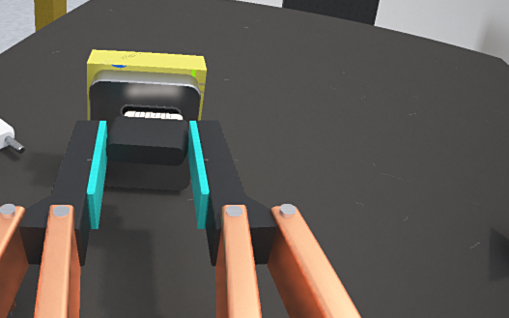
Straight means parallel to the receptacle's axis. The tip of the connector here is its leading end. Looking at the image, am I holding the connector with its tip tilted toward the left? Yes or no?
No
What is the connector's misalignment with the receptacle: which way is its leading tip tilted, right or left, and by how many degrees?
Right, 5 degrees
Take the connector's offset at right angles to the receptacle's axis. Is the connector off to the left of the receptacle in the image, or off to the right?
It's off to the right.
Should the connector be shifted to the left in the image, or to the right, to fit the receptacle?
It should be shifted to the left.
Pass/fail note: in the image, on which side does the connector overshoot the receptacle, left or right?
Right
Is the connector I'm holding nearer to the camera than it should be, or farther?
It's nearer than it should be.
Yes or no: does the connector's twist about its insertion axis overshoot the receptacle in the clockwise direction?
No
